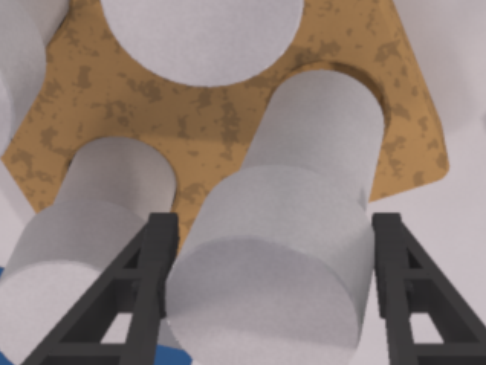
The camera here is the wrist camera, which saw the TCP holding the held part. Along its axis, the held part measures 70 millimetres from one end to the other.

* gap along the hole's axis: 8.2 mm
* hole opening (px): [327, 115]
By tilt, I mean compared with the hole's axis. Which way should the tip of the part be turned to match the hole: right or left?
Left
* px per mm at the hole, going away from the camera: 3.5
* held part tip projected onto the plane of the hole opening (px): [326, 101]
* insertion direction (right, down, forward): [0.03, -0.48, 0.88]
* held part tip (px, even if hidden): [326, 118]
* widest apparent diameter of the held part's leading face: 100 px
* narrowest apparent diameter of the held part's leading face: 85 px
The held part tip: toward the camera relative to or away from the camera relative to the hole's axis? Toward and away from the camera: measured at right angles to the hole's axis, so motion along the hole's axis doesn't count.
toward
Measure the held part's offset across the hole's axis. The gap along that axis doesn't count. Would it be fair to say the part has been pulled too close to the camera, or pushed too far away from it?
pulled
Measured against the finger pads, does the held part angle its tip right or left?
right
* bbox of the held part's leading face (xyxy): [277, 73, 376, 160]
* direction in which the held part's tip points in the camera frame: [0.19, -0.47, 0.86]
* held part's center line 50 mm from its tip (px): [283, 247]
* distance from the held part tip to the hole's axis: 4.1 mm
